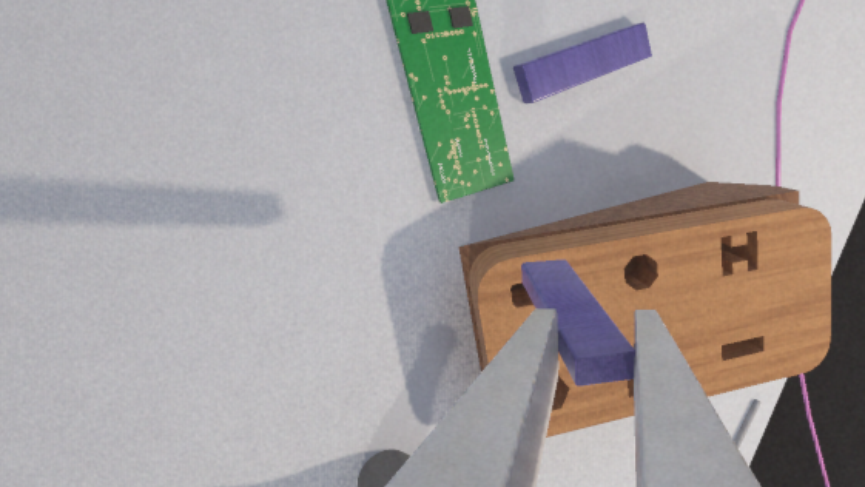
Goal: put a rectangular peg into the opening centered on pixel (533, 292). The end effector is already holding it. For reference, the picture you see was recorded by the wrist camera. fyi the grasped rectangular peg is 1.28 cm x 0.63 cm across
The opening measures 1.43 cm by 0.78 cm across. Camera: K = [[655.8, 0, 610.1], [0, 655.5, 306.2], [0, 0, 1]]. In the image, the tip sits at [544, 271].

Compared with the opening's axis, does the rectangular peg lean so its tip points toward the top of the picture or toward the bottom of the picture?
Up
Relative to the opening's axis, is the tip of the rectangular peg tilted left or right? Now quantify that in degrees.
Right, 1 deg
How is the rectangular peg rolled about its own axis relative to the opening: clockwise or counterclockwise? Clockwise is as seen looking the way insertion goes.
Clockwise
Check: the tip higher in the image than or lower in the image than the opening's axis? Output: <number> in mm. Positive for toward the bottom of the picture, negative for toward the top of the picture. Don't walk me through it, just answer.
-13.7
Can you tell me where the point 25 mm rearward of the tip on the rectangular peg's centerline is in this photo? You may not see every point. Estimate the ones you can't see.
[565, 304]
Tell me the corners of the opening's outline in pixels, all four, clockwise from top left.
[509, 285], [553, 277], [556, 300], [513, 308]
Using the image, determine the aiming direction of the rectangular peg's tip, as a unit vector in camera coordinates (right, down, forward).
[-0.29, -0.37, 0.88]
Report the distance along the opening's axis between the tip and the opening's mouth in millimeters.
26.9 mm
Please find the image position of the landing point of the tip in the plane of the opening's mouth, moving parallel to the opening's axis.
[525, 251]
